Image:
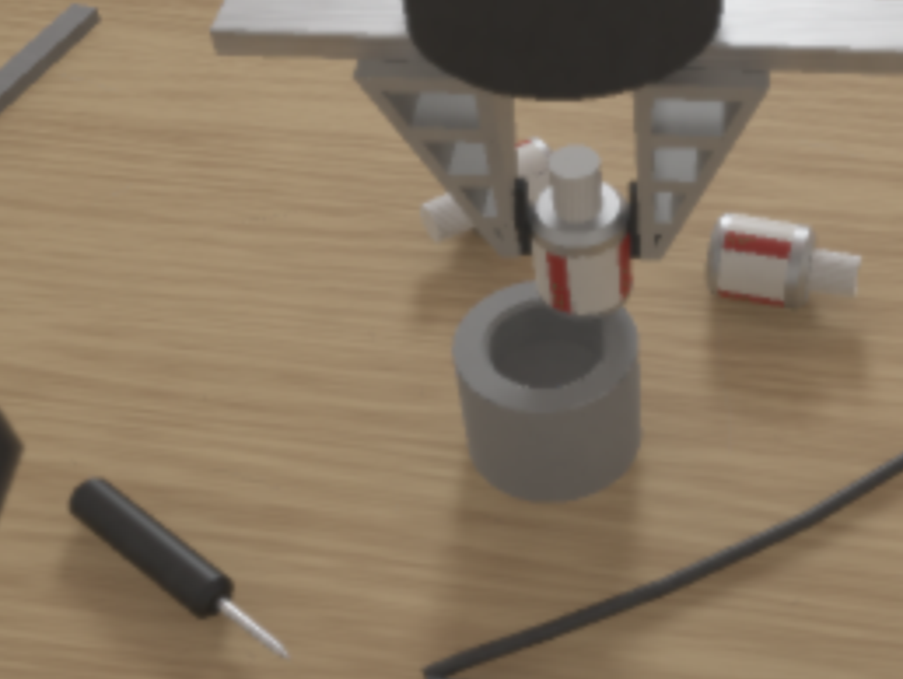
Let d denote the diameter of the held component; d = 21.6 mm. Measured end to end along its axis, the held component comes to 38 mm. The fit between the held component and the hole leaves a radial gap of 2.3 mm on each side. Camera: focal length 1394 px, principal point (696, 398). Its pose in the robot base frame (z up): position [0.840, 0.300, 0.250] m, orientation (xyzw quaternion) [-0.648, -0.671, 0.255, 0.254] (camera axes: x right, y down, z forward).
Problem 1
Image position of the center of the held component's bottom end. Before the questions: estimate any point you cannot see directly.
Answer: (585, 292)
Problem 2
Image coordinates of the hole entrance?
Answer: (545, 342)
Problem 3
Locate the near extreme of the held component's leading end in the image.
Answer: (588, 319)
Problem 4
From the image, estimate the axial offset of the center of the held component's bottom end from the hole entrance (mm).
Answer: 4
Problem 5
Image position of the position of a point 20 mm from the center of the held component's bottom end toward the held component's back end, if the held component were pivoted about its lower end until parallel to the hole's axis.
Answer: (581, 224)
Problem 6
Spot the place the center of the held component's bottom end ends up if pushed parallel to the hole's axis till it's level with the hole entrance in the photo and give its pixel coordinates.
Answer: (586, 303)
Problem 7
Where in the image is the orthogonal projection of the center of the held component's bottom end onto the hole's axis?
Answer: (544, 330)
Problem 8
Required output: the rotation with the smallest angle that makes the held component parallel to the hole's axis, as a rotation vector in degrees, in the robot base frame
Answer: [-1, -2, 0]
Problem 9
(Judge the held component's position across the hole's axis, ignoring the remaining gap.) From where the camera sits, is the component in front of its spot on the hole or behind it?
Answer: behind
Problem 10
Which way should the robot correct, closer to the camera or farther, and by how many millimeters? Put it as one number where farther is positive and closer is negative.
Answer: -12 mm
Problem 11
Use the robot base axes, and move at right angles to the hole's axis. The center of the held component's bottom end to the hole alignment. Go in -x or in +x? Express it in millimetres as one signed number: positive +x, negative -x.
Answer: 13
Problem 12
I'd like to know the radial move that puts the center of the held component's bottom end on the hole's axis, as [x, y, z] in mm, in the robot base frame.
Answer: [12.9, -8.0, 0.0]
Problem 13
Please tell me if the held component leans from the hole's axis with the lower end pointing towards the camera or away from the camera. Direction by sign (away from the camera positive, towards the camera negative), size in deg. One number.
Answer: 2
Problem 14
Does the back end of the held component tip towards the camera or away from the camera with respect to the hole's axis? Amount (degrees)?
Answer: 2° towards
